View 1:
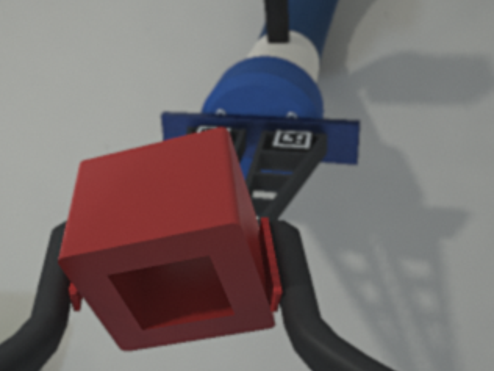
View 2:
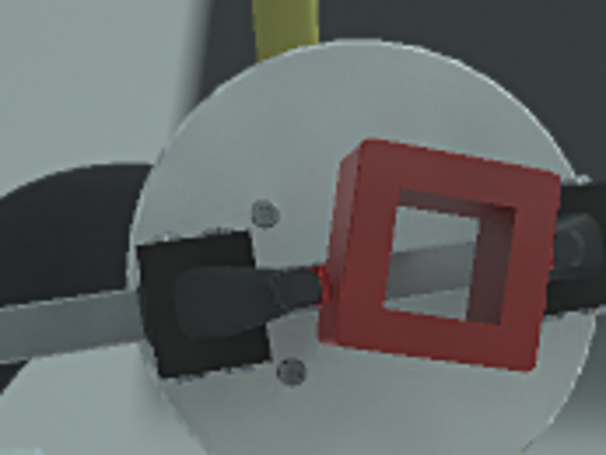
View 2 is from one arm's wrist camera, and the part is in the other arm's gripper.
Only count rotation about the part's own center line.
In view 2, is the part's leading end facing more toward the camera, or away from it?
toward
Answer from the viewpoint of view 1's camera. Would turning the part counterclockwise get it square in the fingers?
no
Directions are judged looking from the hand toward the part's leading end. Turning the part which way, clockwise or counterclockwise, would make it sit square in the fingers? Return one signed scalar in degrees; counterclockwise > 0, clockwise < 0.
-17
